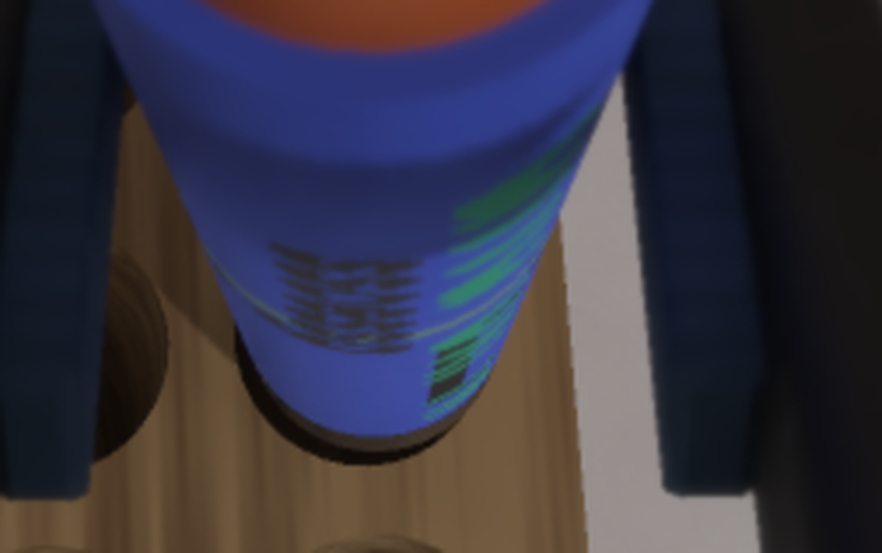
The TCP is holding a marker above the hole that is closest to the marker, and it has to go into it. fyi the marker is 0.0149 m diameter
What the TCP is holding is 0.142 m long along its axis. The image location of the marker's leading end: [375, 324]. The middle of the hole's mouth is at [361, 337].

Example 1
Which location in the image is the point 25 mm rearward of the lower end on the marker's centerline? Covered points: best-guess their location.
[374, 274]

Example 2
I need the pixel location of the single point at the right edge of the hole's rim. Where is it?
[486, 341]

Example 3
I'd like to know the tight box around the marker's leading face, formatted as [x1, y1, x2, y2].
[267, 216, 483, 434]

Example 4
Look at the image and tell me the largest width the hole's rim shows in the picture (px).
257

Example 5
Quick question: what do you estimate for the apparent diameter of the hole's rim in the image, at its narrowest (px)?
247

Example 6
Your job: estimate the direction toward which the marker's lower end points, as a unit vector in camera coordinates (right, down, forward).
[0.00, 0.26, 0.97]

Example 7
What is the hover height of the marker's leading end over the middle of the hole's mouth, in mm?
4.1

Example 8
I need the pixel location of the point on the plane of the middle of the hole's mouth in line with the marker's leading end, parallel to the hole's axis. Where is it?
[363, 339]

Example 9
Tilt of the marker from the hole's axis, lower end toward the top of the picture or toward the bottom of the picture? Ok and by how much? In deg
7 degrees up

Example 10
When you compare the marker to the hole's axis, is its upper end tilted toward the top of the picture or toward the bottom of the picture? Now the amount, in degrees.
7 degrees down

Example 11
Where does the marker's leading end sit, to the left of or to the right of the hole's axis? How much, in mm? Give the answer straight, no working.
0.2 mm right
